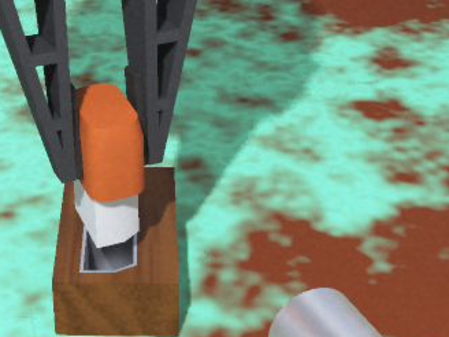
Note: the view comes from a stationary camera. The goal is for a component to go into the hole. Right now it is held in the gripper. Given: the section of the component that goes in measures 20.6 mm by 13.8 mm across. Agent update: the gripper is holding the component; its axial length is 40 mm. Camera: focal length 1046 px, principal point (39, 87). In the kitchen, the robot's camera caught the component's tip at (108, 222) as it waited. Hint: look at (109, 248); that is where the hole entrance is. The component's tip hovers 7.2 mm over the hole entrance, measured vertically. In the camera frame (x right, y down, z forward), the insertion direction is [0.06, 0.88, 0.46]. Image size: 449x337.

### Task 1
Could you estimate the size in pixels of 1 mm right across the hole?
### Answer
3.4

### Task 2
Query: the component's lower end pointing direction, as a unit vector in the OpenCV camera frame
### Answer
[0.07, 0.86, 0.50]

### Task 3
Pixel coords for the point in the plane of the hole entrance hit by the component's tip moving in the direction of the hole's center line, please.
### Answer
(108, 242)

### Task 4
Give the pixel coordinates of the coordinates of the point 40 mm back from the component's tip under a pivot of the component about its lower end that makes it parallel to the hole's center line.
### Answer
(103, 103)

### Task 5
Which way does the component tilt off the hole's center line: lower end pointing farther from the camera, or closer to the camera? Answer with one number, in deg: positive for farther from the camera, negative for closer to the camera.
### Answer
3

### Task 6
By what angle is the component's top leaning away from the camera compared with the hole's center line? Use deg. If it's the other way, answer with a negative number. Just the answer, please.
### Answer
-3

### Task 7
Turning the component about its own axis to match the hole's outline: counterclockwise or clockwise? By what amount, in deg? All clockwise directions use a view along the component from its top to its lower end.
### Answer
Clockwise, 21°

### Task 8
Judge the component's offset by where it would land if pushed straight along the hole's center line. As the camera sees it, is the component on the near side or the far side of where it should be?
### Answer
the far side

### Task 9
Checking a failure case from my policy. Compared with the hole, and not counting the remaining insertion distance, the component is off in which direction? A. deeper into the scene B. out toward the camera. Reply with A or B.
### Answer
A

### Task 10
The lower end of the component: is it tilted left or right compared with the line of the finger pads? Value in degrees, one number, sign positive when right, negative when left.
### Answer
1
